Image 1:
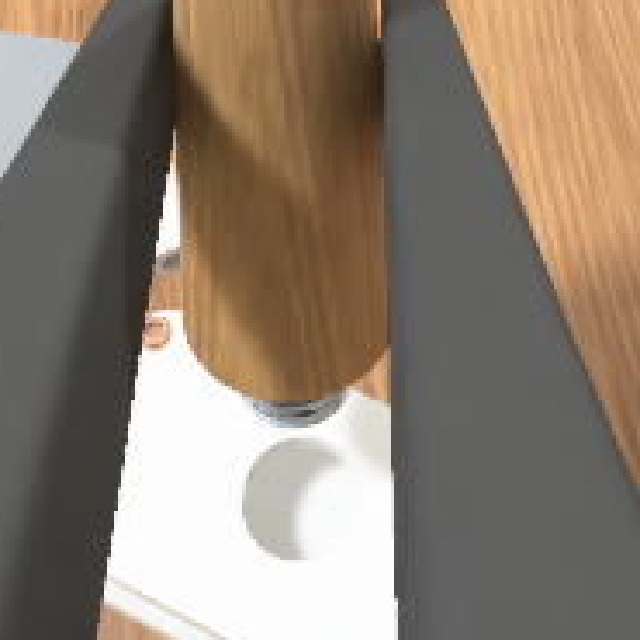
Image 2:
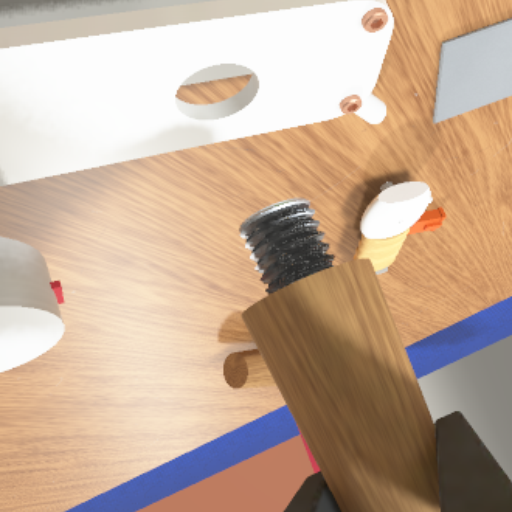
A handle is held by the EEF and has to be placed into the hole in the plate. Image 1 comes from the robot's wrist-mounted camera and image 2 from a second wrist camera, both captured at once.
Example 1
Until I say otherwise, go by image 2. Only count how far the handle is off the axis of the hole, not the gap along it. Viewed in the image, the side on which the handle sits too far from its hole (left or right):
Right
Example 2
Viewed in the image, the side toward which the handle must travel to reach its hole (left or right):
Left
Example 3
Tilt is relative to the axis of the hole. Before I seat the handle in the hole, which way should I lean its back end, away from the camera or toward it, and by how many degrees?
Toward the camera, by 11 degrees.
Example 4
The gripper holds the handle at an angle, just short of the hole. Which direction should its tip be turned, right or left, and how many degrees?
Right, 3 degrees
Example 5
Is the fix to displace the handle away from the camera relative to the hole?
No
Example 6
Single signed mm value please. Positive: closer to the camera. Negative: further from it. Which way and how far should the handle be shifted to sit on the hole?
6.6
